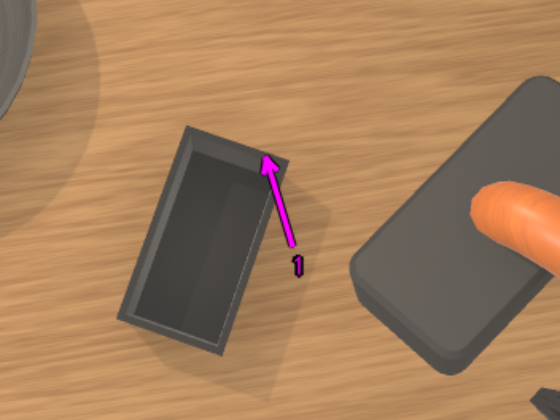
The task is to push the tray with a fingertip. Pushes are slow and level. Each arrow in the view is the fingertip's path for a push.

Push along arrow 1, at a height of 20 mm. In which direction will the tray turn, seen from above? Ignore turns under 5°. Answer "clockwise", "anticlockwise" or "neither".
anticlockwise
